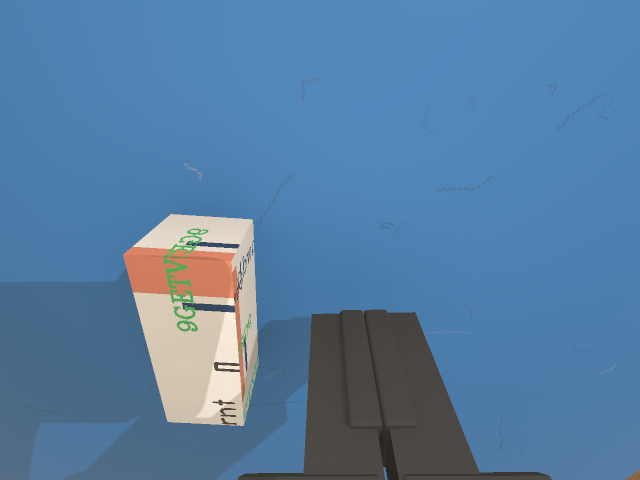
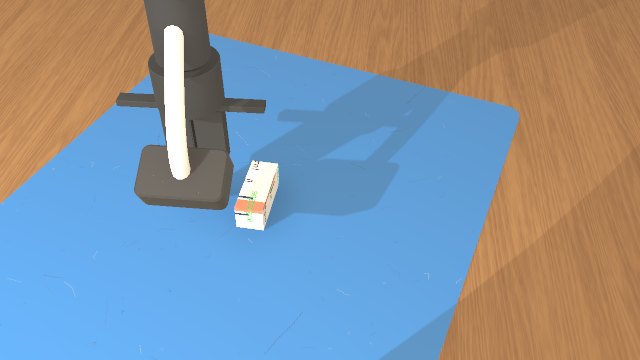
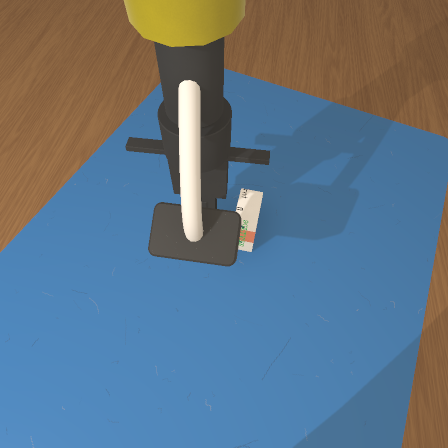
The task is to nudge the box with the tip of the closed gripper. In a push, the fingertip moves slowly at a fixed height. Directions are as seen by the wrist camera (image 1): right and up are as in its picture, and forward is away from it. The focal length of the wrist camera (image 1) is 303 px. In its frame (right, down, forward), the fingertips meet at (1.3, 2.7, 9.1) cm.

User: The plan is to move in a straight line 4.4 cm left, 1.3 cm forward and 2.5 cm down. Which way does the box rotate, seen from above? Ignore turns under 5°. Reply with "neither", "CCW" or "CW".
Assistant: CW

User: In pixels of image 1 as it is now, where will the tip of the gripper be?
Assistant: (229, 389)

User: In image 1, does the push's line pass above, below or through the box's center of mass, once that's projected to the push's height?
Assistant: Below it

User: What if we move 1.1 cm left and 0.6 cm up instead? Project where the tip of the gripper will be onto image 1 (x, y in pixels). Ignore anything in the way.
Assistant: (326, 308)

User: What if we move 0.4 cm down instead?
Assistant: (362, 343)
